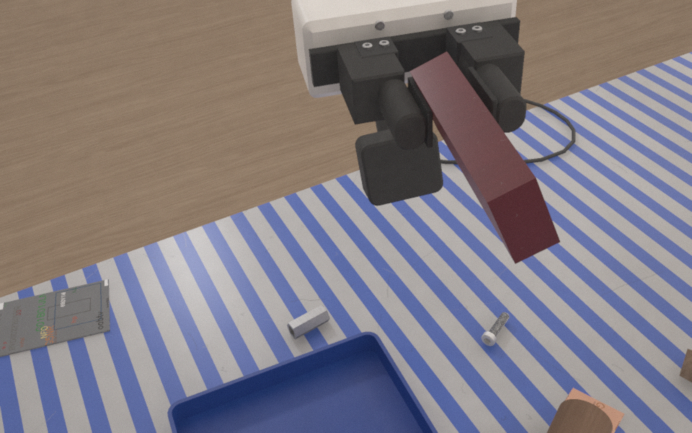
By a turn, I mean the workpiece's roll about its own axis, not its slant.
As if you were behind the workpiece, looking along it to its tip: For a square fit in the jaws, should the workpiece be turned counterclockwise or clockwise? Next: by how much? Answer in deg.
counterclockwise, 22°
